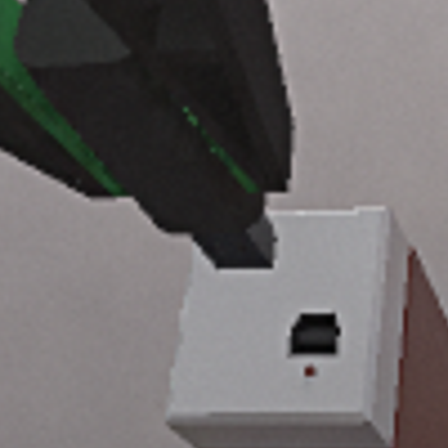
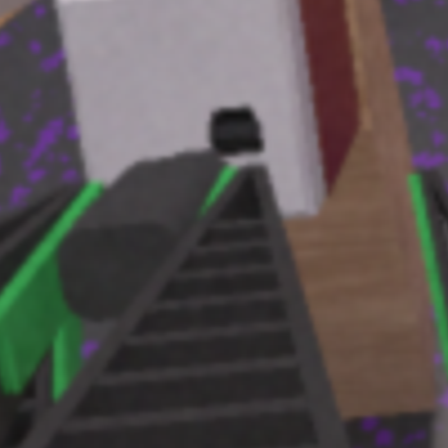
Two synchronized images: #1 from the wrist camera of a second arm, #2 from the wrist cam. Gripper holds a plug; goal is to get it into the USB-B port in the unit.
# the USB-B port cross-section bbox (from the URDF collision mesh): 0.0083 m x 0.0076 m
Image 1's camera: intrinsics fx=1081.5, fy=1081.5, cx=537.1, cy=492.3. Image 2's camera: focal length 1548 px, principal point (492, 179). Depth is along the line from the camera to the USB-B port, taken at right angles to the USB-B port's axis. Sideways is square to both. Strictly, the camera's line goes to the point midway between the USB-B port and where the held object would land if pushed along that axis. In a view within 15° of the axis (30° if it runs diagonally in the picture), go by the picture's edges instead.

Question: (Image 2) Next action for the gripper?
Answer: It's lined up and straight, so slide it straight in.
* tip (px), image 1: (249, 246)
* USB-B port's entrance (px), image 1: (314, 334)
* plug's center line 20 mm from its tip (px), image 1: (185, 159)
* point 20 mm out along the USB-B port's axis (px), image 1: (269, 272)
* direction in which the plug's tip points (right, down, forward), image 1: [0.13, 0.30, 0.94]
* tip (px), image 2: (200, 175)
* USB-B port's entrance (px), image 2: (234, 131)
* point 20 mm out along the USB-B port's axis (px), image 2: (210, 162)
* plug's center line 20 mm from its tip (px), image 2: (168, 214)
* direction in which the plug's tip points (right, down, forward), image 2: [0.01, -0.24, 0.97]
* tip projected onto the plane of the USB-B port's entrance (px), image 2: (234, 132)
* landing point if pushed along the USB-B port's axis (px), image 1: (314, 334)
